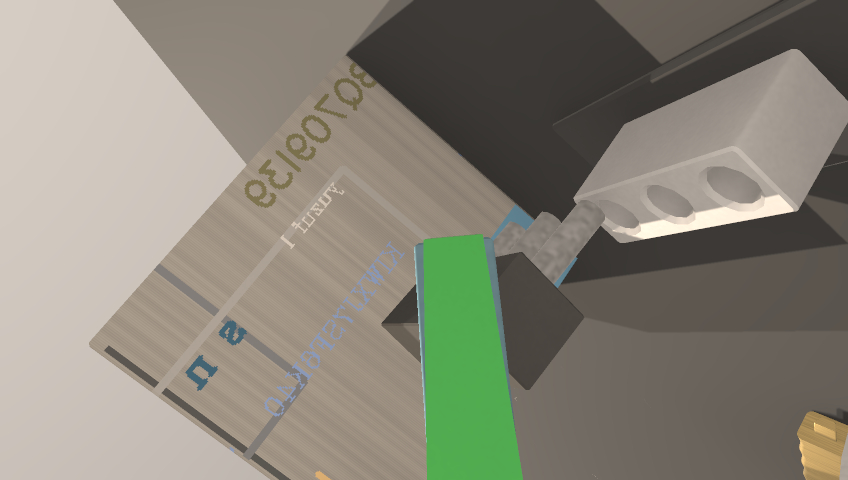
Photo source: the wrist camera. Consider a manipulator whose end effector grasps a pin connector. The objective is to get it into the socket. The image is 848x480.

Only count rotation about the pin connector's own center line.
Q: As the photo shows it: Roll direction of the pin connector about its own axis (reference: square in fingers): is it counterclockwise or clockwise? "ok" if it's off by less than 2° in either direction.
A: clockwise

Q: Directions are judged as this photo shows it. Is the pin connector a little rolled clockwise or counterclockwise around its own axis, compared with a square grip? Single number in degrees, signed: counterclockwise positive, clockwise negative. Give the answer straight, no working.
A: -30

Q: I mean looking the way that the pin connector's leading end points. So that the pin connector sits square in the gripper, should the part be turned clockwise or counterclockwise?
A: counterclockwise

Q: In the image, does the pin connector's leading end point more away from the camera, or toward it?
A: away

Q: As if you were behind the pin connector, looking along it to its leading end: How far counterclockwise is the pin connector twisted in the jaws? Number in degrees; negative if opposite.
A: -30
